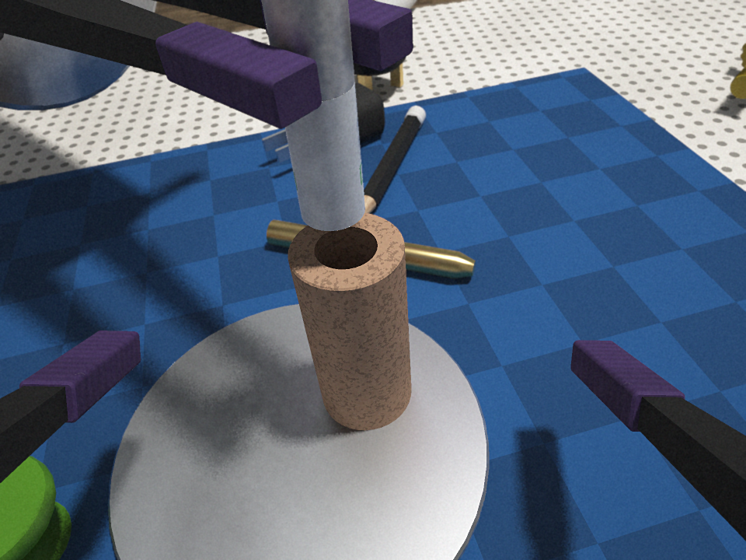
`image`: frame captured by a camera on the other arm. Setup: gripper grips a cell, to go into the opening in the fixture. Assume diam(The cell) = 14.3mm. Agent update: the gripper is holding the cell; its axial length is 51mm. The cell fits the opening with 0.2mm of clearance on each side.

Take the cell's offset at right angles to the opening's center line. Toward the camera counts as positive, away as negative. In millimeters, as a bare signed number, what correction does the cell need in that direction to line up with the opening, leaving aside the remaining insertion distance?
1.9

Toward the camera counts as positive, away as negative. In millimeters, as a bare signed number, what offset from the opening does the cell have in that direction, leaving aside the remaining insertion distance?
-1.9

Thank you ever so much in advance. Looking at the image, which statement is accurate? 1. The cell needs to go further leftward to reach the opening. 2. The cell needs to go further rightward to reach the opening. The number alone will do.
2

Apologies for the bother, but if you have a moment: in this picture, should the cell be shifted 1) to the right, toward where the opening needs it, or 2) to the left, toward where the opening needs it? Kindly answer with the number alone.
1

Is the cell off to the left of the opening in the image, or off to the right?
It's off to the left.
